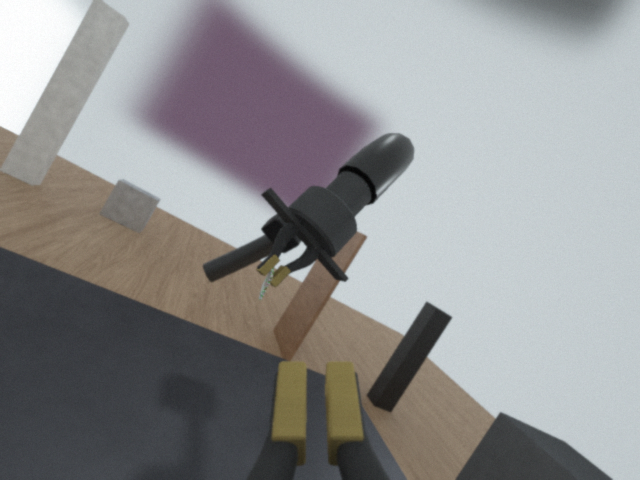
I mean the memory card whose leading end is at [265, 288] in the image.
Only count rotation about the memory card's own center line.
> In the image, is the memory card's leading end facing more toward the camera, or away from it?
toward
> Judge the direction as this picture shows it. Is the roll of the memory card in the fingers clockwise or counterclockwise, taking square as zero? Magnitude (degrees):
counterclockwise, 23 degrees
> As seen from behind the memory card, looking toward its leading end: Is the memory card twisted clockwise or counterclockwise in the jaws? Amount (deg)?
clockwise, 23 degrees
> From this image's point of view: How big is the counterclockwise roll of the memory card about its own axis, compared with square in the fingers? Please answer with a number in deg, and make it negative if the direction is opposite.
23
